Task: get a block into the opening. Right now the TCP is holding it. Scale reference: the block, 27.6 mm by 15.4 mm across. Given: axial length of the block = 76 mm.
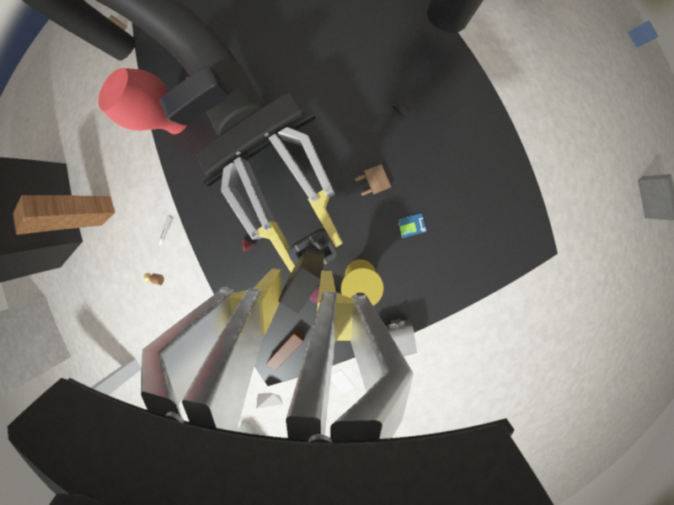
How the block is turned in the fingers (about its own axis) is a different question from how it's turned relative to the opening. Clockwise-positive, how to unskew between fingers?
-32°
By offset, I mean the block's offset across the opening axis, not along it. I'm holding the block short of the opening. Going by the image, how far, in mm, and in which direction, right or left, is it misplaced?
4.2 mm, left
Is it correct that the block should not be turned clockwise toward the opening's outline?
No
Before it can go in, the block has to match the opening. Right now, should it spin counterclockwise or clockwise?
clockwise
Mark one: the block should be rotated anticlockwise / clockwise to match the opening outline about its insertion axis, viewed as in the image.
clockwise
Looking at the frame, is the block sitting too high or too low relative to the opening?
Too low
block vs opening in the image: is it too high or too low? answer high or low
low
